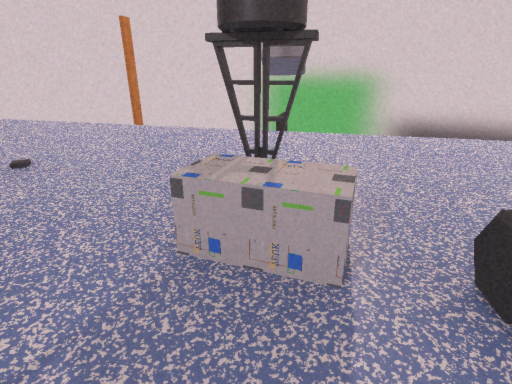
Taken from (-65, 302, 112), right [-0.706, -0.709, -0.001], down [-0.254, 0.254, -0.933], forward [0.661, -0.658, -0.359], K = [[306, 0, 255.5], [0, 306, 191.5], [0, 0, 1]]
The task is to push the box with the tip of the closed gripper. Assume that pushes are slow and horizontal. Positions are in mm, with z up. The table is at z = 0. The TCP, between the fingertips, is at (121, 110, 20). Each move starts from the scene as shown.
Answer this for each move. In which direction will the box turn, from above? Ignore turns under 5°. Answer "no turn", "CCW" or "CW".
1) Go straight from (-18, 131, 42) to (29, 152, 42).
no turn
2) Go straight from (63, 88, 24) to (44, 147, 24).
CW
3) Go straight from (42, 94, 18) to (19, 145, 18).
CW
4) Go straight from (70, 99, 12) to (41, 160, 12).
CW
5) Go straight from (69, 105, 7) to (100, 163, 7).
CCW
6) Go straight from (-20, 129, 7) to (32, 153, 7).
no turn
